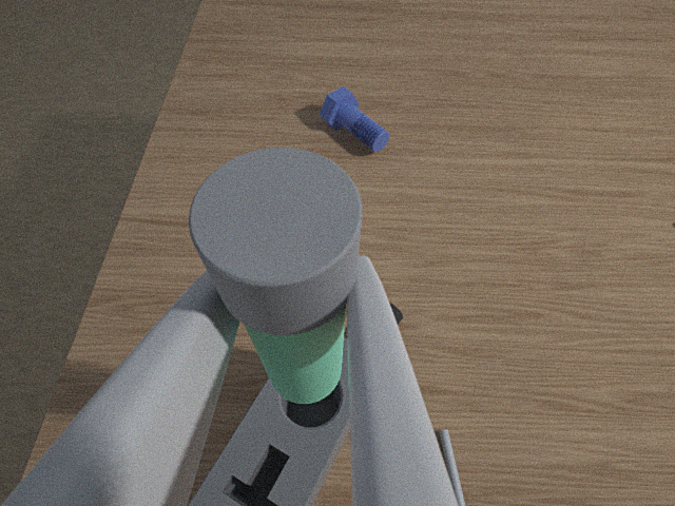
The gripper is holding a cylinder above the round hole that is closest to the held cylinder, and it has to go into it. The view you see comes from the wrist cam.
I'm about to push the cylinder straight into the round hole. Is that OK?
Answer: Yes. It's lined up and straight, so guide it straight in.
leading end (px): (305, 366)
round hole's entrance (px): (310, 395)
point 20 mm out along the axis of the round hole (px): (308, 383)
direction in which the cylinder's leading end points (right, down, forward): [-0.01, 0.52, 0.85]

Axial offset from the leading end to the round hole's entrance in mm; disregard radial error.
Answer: Unclear when looking along the axis: about 31 to 52 mm. A look from the side would settle it.
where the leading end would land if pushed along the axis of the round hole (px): (310, 395)
